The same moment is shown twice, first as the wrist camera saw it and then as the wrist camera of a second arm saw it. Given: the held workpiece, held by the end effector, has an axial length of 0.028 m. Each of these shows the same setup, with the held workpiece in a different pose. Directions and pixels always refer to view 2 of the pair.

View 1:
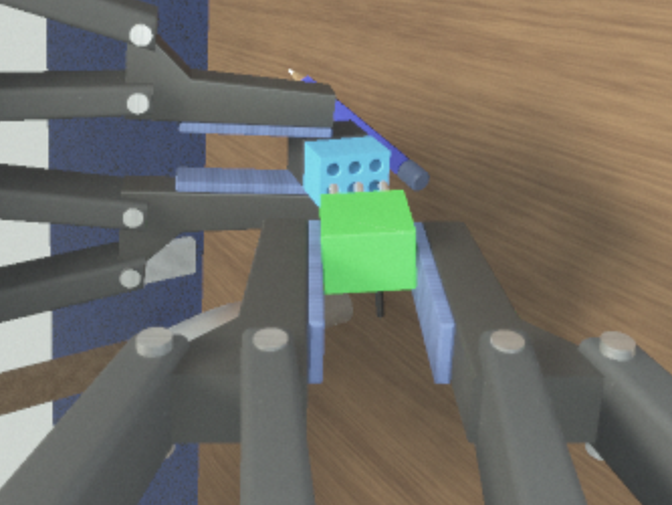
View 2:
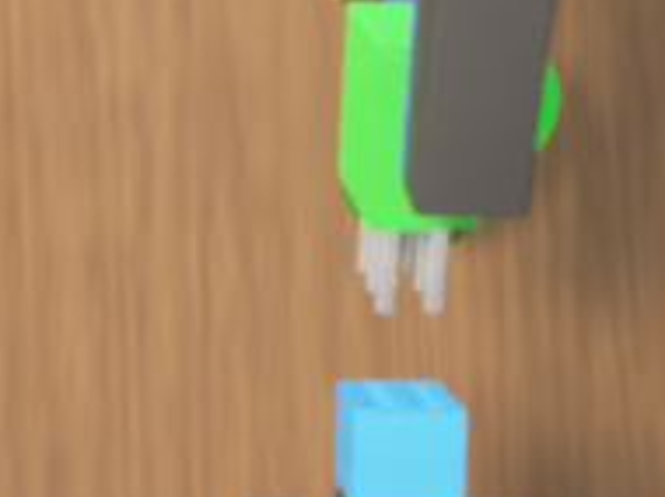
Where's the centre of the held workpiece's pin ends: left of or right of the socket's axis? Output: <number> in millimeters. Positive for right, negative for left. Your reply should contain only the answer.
-0.3

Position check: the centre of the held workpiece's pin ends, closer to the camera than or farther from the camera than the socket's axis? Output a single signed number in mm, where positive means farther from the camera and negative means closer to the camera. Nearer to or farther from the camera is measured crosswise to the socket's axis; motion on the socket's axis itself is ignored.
-4.0

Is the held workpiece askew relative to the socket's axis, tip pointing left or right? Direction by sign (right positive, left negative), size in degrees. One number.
-3

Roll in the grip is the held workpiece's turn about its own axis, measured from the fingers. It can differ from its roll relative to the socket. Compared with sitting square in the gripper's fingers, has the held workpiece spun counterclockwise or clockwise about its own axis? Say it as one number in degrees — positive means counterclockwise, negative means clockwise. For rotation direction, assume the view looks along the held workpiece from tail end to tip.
5

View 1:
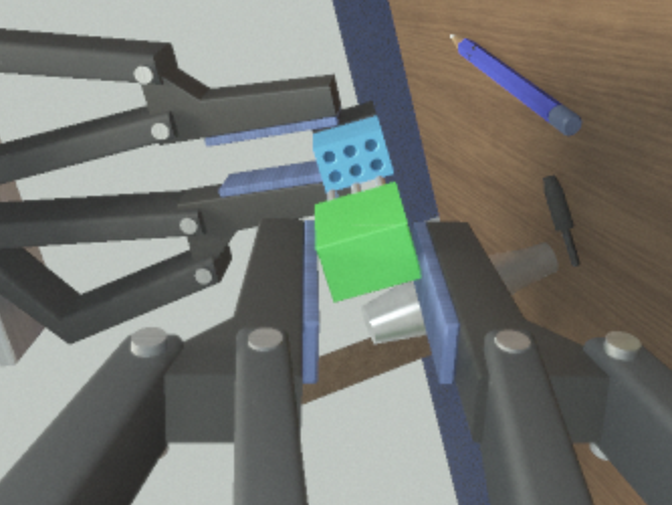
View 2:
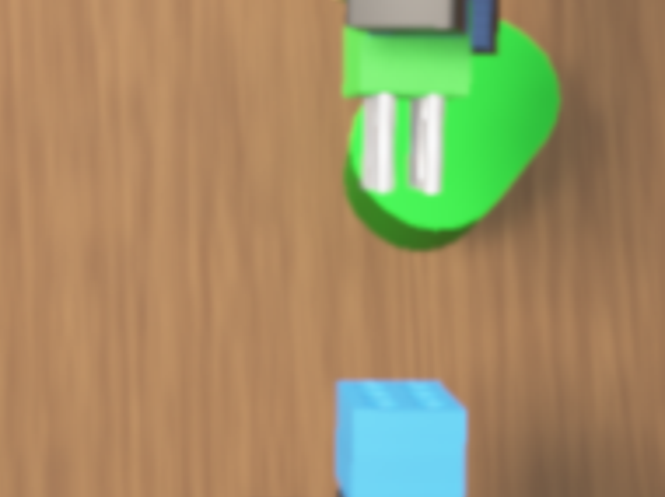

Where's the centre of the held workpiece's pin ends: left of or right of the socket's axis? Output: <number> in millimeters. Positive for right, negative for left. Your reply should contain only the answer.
-0.4

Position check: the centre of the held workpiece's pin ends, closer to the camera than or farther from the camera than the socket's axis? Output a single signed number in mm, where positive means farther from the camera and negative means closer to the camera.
0.0

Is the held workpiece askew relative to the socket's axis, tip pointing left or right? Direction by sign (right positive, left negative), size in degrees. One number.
0

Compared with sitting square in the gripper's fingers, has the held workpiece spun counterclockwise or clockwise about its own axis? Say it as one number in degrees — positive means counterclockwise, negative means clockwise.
18

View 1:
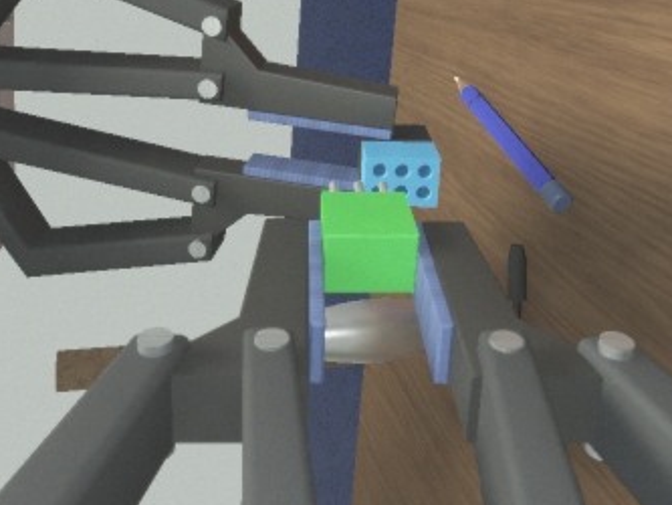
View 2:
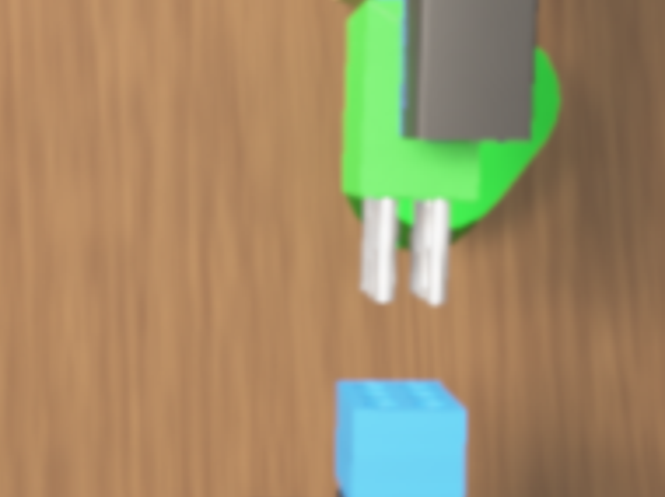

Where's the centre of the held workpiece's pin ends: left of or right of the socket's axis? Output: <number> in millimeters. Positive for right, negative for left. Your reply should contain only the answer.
0.1

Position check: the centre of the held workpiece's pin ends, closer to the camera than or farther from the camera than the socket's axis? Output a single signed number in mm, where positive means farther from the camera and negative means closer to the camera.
-10.7

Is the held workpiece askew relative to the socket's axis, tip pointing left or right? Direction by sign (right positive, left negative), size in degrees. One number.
-1

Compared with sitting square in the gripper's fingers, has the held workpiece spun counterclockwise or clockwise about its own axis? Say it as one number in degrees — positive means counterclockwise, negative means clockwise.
0
